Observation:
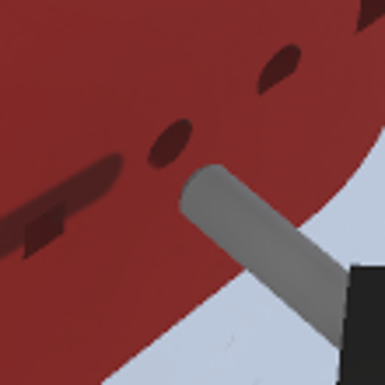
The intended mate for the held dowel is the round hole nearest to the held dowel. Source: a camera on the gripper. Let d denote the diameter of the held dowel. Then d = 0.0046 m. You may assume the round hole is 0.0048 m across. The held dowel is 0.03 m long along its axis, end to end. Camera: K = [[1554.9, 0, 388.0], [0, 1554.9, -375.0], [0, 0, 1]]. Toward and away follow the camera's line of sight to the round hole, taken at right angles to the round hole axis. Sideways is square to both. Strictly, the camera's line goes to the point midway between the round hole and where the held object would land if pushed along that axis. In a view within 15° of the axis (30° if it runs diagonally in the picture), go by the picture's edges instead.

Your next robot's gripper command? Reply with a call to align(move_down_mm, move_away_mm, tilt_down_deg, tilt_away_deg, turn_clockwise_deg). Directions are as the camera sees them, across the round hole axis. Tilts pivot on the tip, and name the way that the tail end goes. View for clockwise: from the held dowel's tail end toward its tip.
align(-0.9, 2.1, 1, 2, 0)
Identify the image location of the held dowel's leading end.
(196, 184)
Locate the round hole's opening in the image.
(170, 144)
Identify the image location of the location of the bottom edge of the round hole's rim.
(150, 168)
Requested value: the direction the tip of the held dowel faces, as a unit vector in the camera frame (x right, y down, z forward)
[-0.74, -0.37, 0.56]
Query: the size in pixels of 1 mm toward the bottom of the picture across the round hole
13.0
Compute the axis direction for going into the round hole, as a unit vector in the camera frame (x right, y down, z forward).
[-0.74, -0.41, 0.53]
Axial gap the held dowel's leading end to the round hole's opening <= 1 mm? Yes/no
No
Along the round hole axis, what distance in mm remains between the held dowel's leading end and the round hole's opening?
5 mm
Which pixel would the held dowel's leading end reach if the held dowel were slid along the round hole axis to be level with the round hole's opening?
(152, 145)
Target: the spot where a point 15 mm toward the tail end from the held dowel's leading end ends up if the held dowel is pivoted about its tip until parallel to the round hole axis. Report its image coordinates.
(334, 307)
